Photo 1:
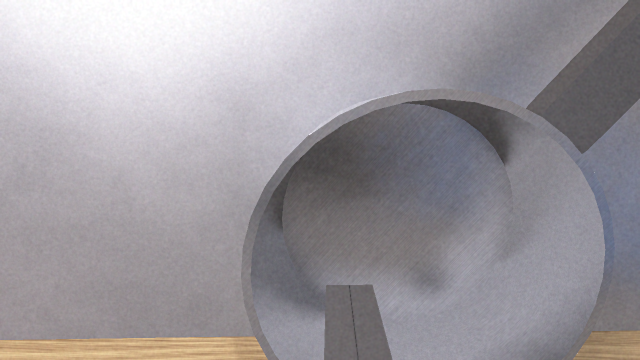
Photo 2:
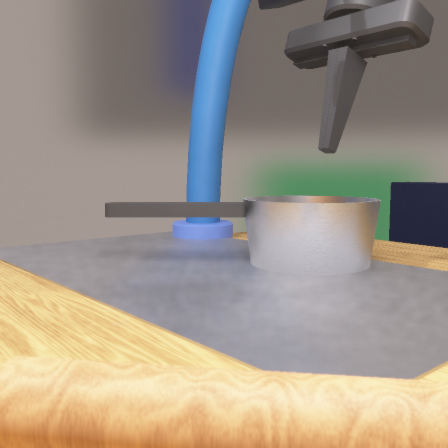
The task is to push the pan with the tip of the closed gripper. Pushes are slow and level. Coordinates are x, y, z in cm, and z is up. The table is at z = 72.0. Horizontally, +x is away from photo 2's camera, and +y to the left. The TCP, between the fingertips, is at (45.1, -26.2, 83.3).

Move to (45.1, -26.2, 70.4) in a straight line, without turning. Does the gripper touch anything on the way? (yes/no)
yes
